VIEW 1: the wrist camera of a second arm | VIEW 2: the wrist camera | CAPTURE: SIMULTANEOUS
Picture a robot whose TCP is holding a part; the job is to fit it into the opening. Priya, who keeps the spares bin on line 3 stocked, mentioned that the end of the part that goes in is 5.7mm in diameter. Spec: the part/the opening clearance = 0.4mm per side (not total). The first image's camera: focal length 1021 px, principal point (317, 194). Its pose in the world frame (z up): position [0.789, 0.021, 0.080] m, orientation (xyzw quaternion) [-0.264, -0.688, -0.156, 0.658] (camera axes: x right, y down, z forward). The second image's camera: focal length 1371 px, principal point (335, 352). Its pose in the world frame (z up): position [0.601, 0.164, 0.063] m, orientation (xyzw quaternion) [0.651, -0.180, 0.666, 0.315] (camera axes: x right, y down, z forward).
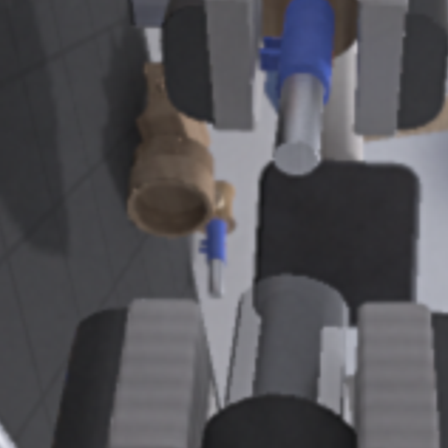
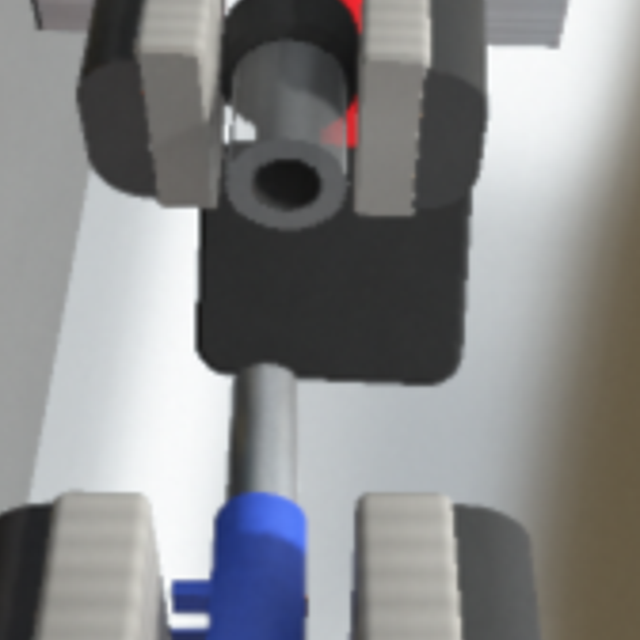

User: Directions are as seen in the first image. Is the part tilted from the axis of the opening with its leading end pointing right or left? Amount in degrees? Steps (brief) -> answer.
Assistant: Leading end at (295, 158)
30 mm back along its center line: (309, 21)
If it were straight, that would be at (309, 21)
The difference has a component of 0.0 px right
At about 7.0 px/mm, that's 0.0 / 7.0 = 0.0 mm
Its back end leans asin(0.0 / 30) = 0° that way
Answer: 0 degrees
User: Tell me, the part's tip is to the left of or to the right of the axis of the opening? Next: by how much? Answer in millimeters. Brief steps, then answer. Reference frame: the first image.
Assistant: Leading end at (295, 158), opening at (292, 312)
Gap along the axis ≈ 24.4 mm
Pushed straight in, it lands at (279, 311)
Its miss has a component of 12.7 px left
Scale that way ≈ 9.61 px/mm
Offset = 12.7 / 9.61 = 1.3 mm
Answer: Left, 1.3 mm
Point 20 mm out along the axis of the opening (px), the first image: (304, 183)
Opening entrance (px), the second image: (286, 185)
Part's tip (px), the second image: (265, 385)
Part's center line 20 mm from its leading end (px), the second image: (258, 595)
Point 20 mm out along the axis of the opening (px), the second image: (282, 344)
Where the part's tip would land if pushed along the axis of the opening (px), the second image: (272, 185)
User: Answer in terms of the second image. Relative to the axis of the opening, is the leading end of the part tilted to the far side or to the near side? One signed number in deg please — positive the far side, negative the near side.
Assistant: 0
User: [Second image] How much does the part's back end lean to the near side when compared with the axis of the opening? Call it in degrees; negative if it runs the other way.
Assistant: 0
